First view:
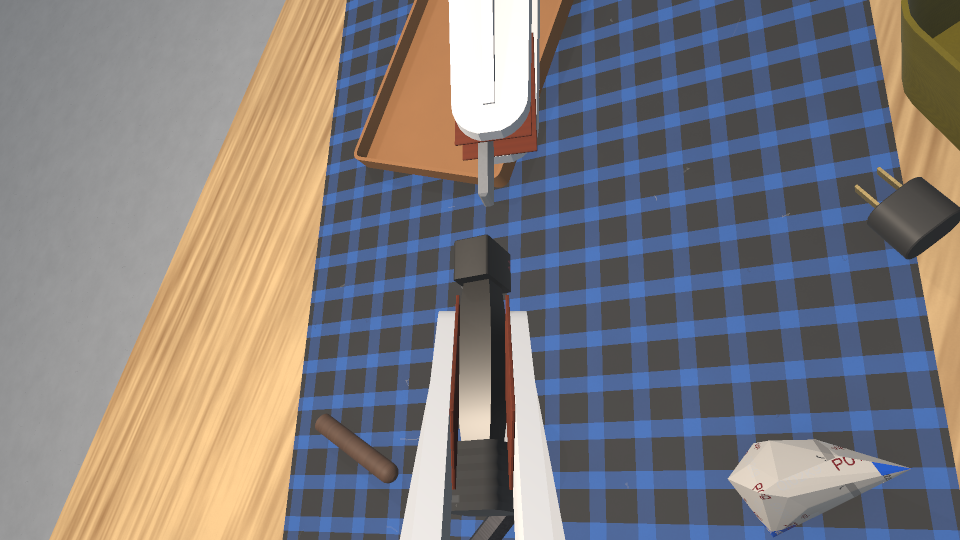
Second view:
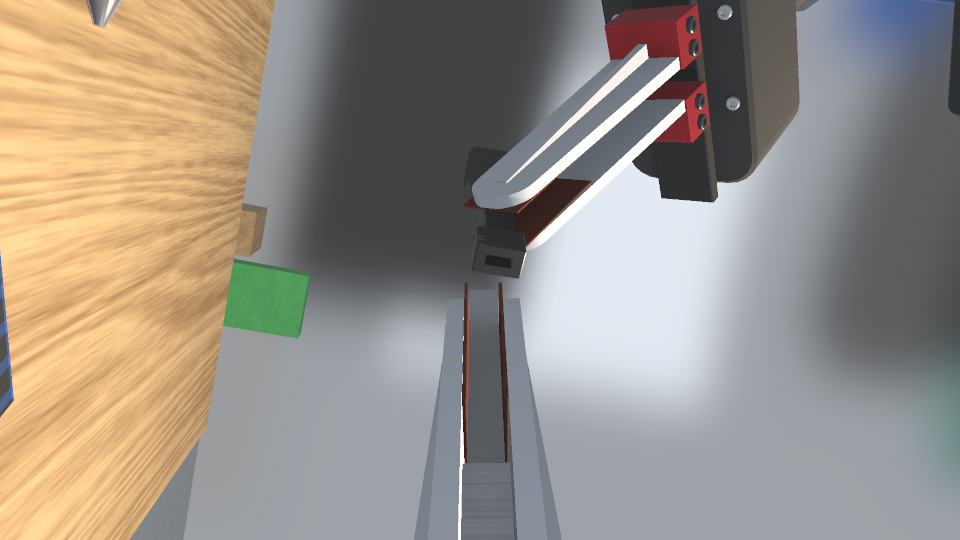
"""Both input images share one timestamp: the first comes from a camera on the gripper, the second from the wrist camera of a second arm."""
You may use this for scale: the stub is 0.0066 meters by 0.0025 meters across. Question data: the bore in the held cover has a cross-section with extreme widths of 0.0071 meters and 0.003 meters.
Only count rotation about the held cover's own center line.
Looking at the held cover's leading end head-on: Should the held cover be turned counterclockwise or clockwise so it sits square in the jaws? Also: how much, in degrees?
26° counterclockwise
